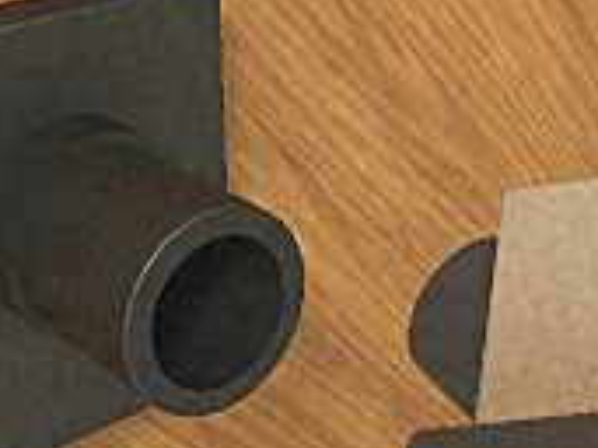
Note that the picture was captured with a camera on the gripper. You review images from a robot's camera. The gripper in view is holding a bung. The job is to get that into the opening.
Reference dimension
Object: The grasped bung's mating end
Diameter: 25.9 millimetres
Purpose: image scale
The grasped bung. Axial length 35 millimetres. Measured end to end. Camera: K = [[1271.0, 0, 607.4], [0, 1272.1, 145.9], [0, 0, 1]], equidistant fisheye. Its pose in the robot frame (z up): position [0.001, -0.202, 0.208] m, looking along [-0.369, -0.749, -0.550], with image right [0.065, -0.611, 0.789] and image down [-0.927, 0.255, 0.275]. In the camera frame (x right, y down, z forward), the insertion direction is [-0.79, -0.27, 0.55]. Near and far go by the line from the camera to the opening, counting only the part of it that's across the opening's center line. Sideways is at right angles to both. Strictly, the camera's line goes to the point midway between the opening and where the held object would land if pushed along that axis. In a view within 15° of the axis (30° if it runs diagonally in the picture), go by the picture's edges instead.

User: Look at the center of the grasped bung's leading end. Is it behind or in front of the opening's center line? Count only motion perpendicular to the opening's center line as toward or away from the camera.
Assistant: Behind
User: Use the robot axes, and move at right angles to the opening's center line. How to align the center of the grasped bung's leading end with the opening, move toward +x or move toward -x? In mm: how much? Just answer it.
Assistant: 10 mm -x
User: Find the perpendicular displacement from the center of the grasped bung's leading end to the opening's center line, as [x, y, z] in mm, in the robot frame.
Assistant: [-10.4, 16.5, 0.0]
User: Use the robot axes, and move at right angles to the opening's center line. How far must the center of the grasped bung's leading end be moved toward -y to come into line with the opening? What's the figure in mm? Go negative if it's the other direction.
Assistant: -16
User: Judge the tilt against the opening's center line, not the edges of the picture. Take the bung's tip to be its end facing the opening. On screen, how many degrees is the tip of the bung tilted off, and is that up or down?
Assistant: 8°, up
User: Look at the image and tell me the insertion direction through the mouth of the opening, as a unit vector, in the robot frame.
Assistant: [0.00, 0.00, -1.00]
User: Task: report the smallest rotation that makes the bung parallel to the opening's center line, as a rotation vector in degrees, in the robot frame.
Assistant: [5, 7, 0]
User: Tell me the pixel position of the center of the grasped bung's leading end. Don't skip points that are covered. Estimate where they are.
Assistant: (469,307)
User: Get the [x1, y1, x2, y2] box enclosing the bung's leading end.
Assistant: [407, 236, 528, 376]
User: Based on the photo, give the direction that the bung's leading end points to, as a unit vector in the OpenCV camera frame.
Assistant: [-0.72, -0.40, 0.57]
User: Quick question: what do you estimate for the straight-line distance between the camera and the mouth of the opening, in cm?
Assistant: 20.2 cm
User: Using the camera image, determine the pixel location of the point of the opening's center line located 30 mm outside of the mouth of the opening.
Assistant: (346,390)
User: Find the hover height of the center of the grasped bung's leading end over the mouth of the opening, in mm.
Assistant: 38
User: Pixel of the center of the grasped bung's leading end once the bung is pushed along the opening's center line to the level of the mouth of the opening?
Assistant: (297,223)
